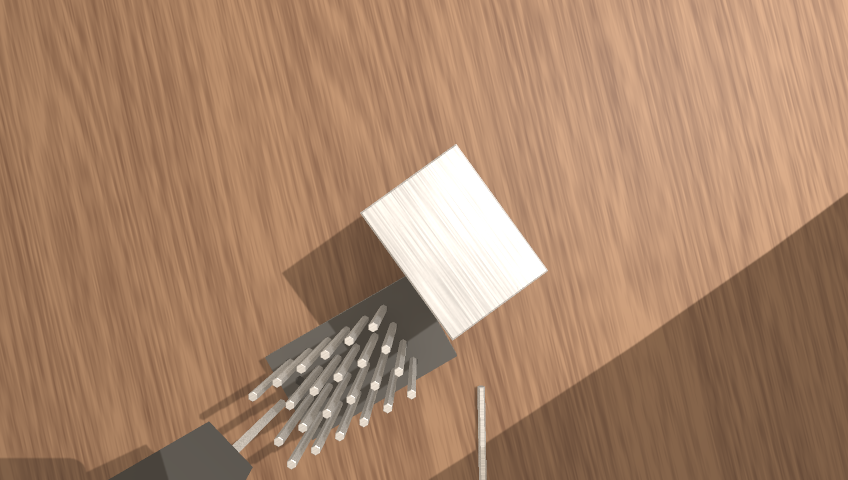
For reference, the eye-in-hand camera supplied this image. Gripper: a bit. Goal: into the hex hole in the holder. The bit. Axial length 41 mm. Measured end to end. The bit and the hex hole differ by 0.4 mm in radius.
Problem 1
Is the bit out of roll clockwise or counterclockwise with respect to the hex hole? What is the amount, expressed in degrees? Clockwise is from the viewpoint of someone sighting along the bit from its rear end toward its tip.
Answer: Hard to tell from this view: somewhere between 6 degrees clockwise and 24 degrees counterclockwise. I'd look again from closer, or from another side.

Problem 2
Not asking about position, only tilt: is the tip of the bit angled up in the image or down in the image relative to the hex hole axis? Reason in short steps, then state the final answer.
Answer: Tip at x=282, y=403
20 mm back along its center line: x=251, y=433
If it were straight, that would be at x=260, y=428
The difference has a component of 4.6 px down in the image
At about 3.45 px/mm, that's 4.6 / 3.45 = 1.3 mm
Its rear end leans asin(1.3 / 20) = 4° that way, so its tip points up in the image
Answer: up

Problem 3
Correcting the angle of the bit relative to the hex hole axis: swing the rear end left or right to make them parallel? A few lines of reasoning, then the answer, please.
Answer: Tip at x=282, y=403
20 mm back along its center line: x=251, y=433
If it were straight, that would be at x=260, y=428
The difference has a component of 8.3 px left
At about 3.44 px/mm, that's 8.3 / 3.44 = 2.4 mm
Its rear end leans asin(2.4 / 20) = 7° that way, so its tip points right
Answer: right
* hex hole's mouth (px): x=299, y=380
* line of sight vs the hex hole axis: 23 degrees
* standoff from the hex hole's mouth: 22.5 mm
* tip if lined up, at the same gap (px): x=281, y=401
